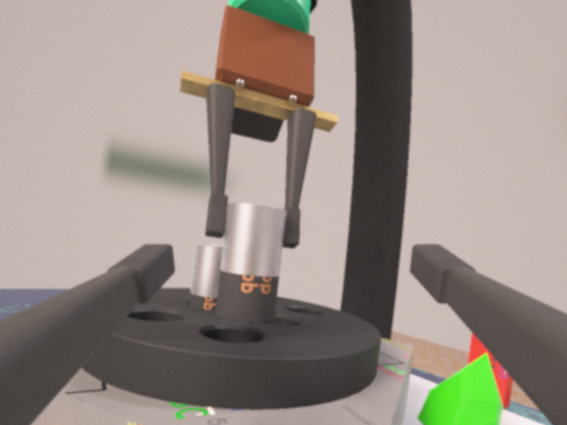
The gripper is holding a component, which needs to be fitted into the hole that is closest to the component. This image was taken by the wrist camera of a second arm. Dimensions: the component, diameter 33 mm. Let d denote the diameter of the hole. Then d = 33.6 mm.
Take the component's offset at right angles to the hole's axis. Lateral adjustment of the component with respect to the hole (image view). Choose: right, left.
Left

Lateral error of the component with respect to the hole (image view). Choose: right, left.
Right
